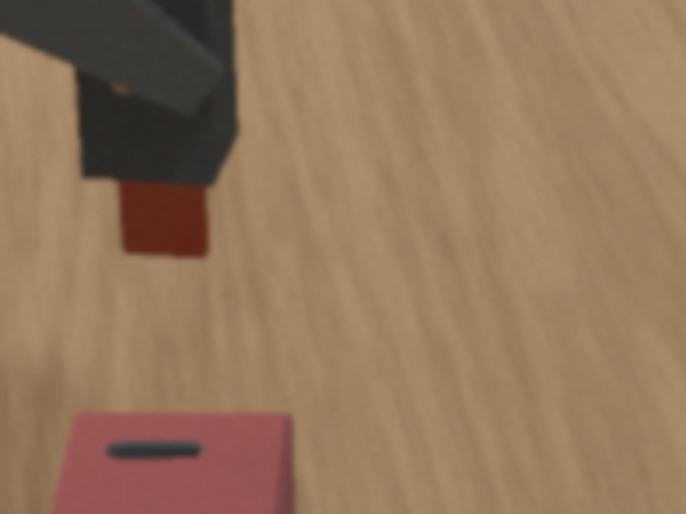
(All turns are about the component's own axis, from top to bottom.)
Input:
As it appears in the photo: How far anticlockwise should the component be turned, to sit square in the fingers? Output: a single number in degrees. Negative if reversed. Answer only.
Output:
20.1
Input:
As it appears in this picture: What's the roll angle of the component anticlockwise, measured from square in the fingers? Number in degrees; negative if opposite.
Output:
-20.1
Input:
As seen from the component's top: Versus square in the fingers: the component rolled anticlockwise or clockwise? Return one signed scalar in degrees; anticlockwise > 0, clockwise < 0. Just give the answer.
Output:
-20.1
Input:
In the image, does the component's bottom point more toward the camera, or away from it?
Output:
away
